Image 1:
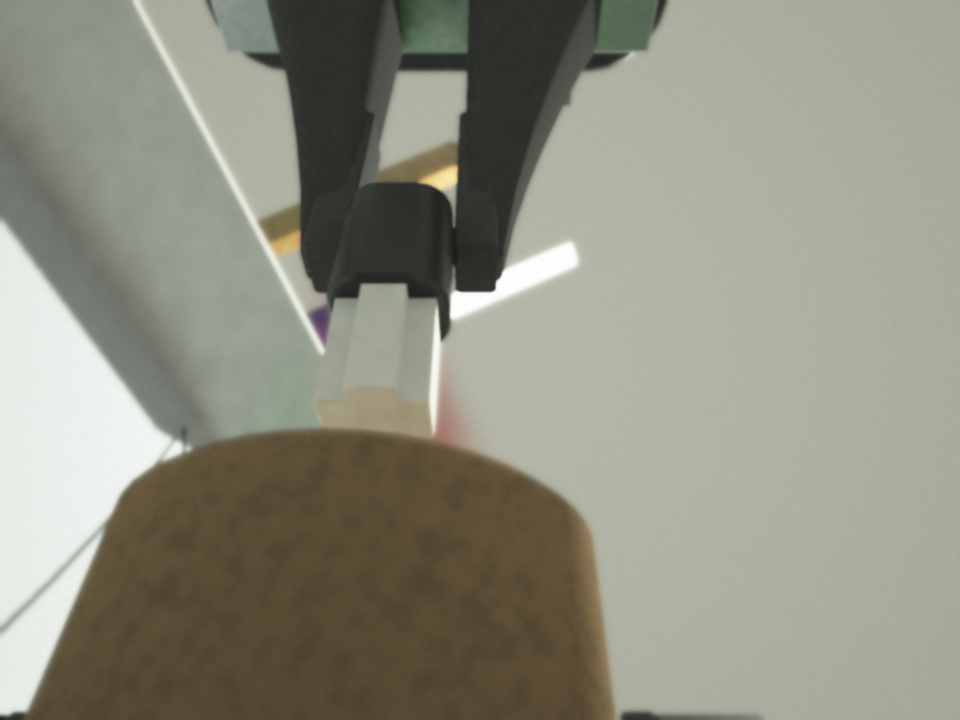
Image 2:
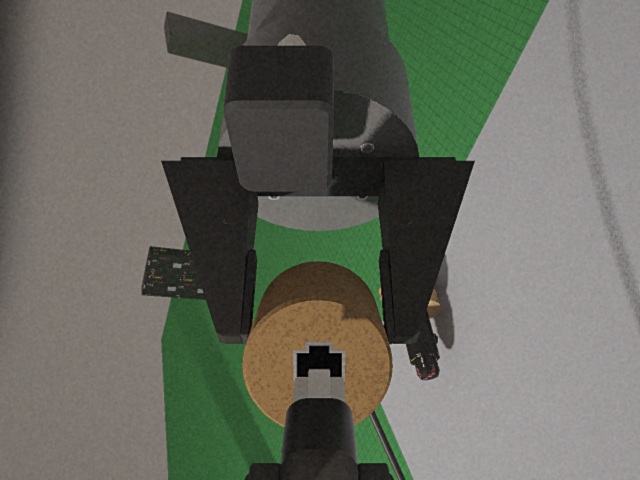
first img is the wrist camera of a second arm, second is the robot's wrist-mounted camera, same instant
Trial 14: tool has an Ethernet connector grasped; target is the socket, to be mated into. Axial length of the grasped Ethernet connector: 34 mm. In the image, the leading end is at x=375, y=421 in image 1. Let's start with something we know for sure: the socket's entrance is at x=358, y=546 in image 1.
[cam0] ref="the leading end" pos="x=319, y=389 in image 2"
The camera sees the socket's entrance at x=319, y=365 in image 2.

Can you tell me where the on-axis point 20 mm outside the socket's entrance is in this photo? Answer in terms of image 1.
x=382, y=372

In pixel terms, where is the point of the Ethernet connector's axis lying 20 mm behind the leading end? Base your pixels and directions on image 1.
x=393, y=288

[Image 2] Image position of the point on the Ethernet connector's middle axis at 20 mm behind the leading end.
x=319, y=437

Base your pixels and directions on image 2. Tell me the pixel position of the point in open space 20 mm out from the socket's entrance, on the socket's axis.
x=319, y=403

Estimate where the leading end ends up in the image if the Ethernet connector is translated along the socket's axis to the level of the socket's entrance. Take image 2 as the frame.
x=319, y=365

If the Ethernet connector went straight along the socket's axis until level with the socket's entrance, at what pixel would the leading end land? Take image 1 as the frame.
x=358, y=546

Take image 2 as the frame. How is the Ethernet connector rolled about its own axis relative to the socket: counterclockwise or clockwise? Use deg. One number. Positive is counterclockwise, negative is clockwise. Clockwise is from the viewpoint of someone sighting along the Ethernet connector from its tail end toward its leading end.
0
